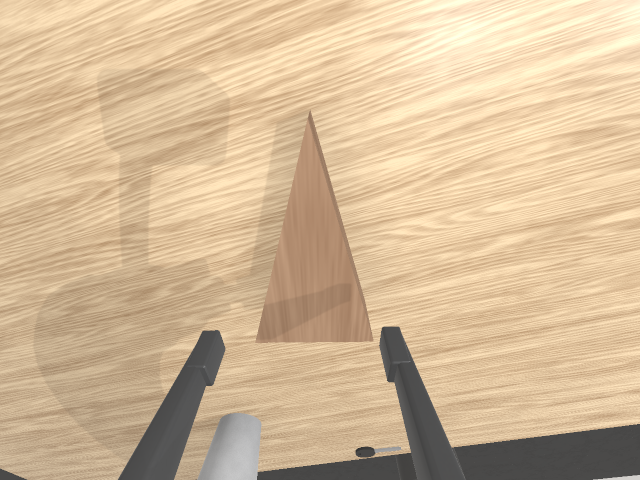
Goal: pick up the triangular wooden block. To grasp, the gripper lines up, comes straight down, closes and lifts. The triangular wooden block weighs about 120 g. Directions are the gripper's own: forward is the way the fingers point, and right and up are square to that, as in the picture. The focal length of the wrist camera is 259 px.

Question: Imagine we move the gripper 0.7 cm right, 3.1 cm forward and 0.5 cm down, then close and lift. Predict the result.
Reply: The fingers miss it, and close on air.

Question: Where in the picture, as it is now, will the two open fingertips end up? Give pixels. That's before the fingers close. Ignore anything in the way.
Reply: (255, 296) and (380, 293)

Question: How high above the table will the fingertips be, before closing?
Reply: 4.2 cm

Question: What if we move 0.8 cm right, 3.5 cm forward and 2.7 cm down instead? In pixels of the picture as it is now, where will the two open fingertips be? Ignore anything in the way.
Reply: (264, 318) and (376, 316)

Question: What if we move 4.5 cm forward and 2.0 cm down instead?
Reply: (252, 298) and (362, 296)

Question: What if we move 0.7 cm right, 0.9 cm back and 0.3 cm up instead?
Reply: (232, 354) and (404, 351)

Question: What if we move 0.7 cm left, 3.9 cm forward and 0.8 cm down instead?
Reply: (234, 292) and (352, 289)

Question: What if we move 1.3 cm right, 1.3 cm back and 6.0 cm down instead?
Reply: (267, 436) and (400, 433)

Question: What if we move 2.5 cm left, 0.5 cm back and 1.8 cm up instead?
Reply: (143, 320) and (321, 316)

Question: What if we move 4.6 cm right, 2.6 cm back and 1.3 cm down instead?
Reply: (331, 417) and (513, 414)
